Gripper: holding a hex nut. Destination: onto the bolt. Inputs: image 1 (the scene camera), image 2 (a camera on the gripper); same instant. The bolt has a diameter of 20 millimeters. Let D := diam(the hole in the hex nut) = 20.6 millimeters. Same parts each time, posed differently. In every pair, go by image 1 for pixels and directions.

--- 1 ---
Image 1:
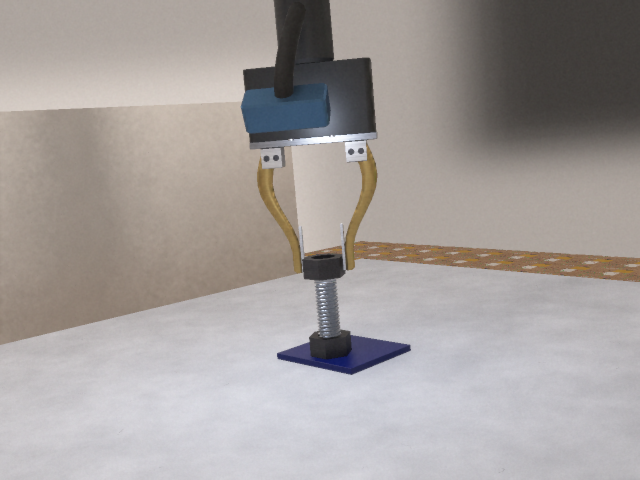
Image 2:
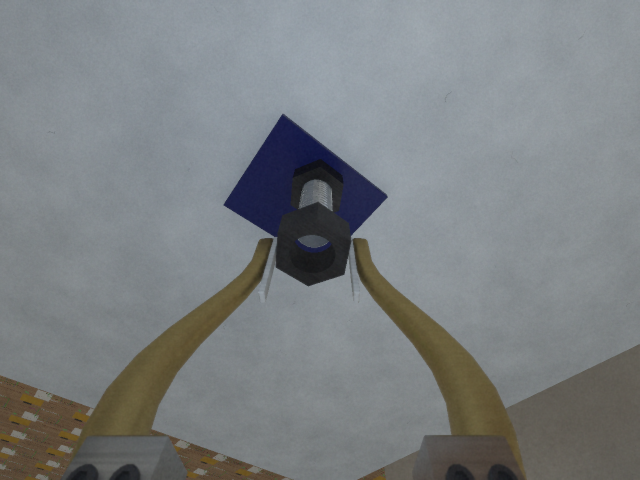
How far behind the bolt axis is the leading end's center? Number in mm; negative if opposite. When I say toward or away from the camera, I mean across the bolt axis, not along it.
+0.1

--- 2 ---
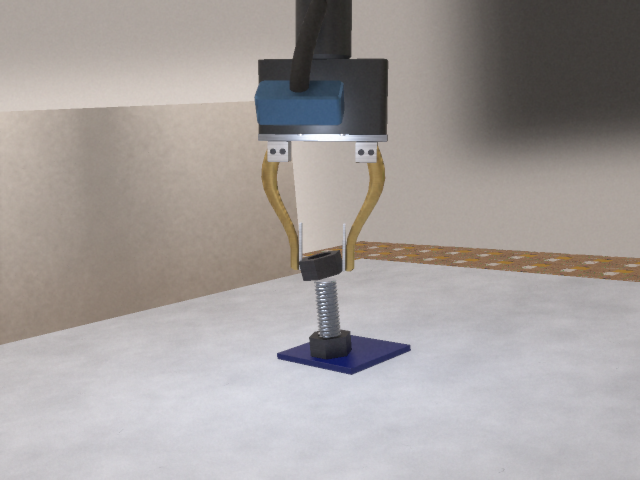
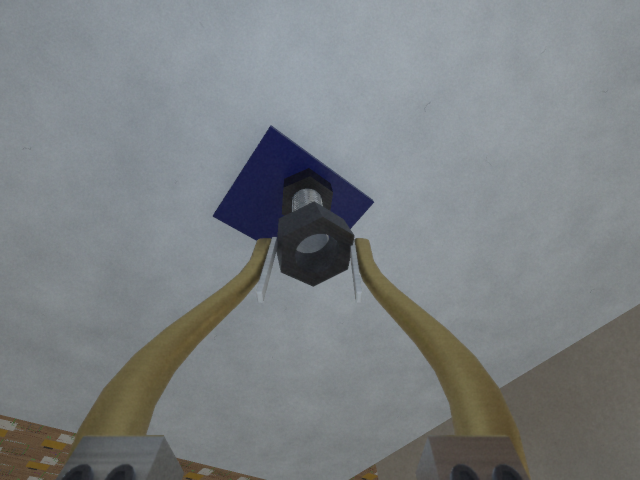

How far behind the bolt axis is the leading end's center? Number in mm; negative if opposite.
-6.4

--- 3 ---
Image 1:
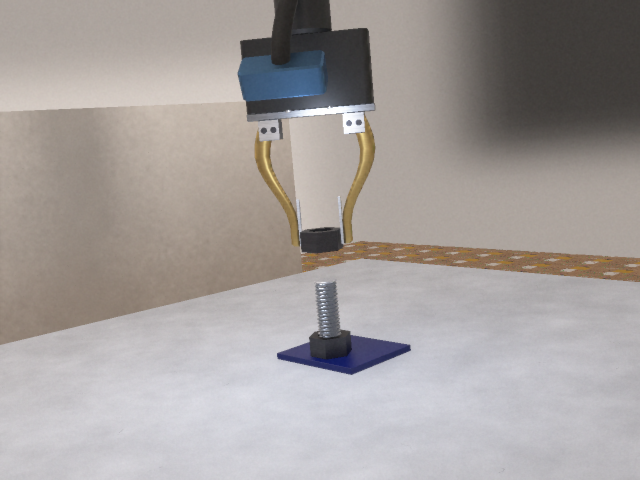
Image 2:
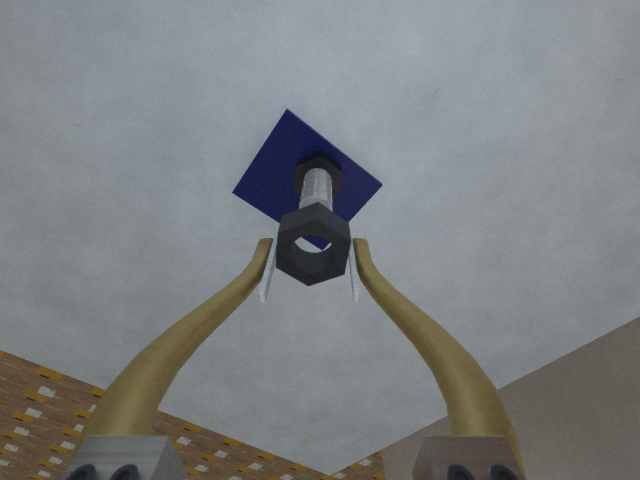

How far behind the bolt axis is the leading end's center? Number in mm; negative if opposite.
0.0

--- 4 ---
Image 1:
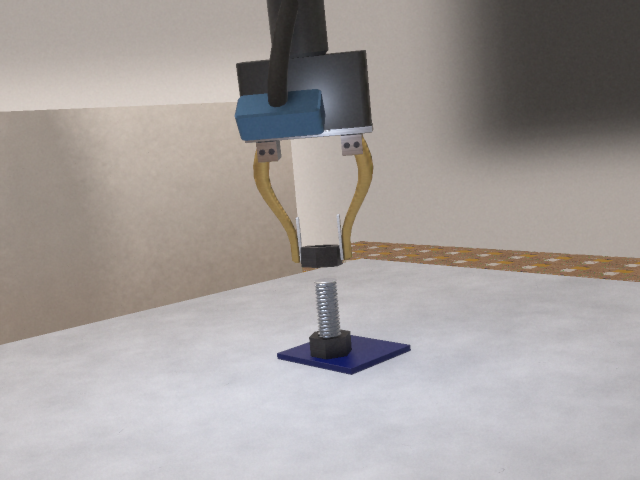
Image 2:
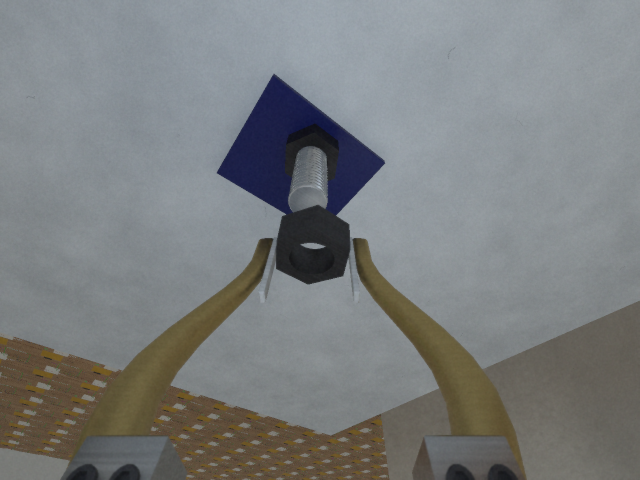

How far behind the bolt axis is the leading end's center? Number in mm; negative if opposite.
+11.8

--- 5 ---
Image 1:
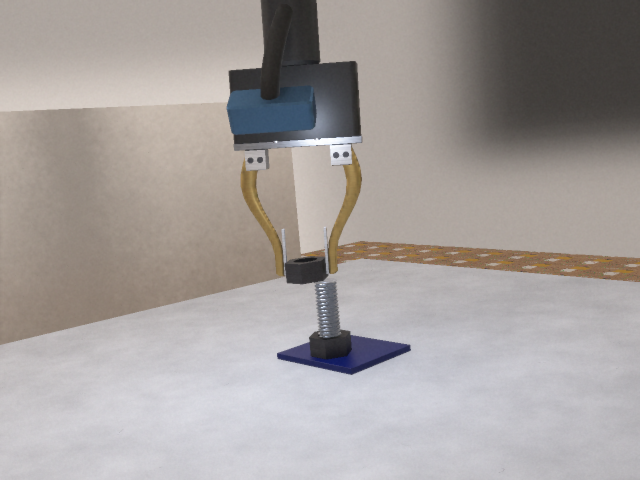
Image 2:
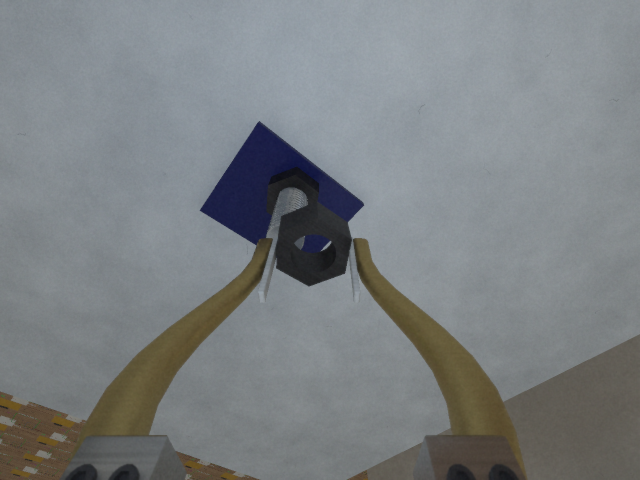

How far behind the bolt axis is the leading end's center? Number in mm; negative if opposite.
-2.5
